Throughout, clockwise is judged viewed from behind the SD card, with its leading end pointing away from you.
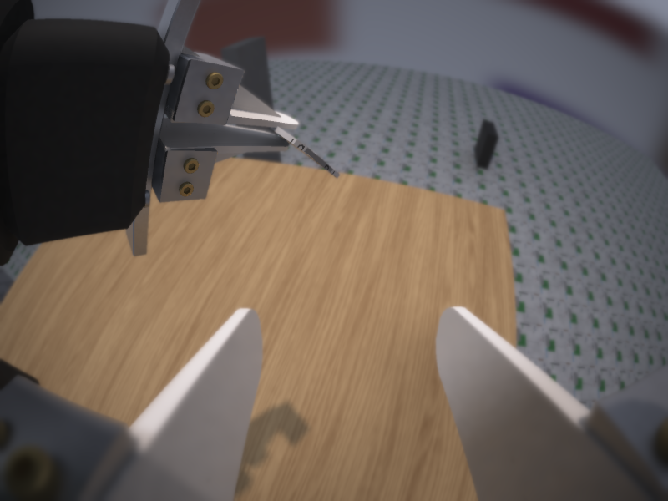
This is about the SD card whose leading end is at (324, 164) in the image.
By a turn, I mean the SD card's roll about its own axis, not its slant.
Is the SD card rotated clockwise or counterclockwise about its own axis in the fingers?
counterclockwise

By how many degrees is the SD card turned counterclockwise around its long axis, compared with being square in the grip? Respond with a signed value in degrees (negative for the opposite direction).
22
